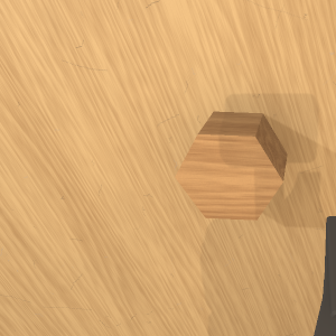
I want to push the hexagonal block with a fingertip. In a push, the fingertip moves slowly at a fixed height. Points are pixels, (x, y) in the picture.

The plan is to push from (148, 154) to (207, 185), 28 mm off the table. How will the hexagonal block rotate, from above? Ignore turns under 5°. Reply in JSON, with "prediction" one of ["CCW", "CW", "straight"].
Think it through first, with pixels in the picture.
In the picture, it goes mostly right.
The center of mass is at (234, 164). Projected to the push's height, it's at (231, 173).
The push's line passes below the center of mass.
Pushing right, below the center of mass, turns it counterclockwise.
Answer: {"prediction": "CCW"}
